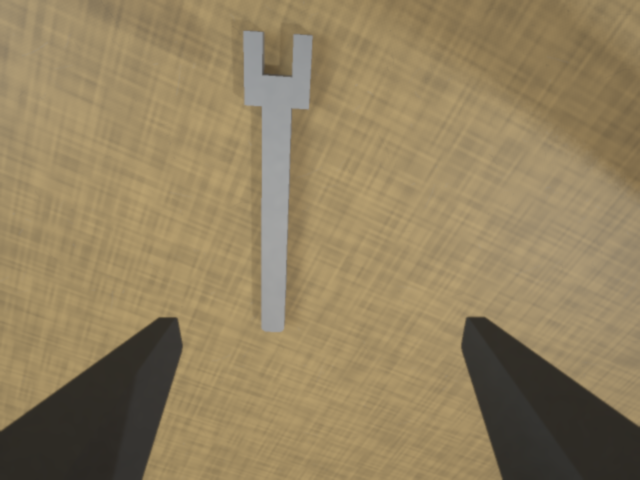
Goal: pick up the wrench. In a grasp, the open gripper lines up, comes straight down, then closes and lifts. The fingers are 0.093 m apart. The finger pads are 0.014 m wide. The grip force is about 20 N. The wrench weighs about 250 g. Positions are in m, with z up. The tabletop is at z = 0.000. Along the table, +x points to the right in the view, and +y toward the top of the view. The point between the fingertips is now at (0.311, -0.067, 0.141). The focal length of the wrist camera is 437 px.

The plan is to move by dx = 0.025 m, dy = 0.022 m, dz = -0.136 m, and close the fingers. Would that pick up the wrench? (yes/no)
no

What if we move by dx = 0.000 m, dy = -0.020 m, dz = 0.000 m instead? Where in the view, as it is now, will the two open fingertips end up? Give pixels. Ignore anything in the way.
(189, 378) and (454, 377)

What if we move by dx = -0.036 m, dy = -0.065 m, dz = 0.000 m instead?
(114, 462) and (348, 462)

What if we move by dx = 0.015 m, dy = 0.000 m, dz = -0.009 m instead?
(231, 315) and (499, 315)

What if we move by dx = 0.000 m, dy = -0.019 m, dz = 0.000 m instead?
(188, 374) and (455, 374)
